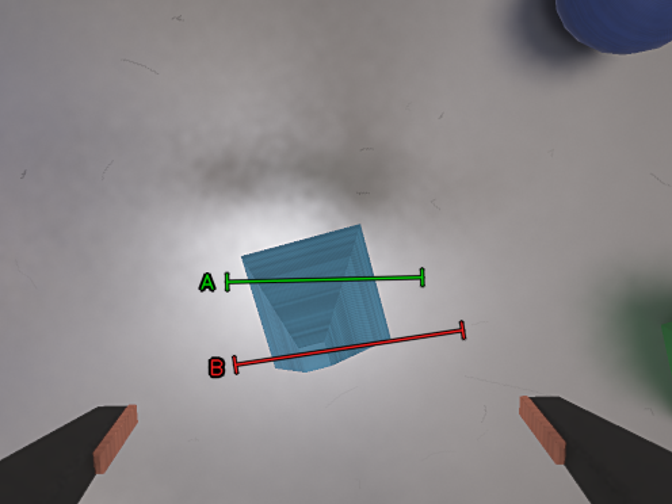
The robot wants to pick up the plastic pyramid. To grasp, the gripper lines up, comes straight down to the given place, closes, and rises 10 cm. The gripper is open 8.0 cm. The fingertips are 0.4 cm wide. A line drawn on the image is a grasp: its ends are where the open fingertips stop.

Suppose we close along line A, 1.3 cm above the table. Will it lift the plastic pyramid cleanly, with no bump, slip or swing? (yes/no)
yes
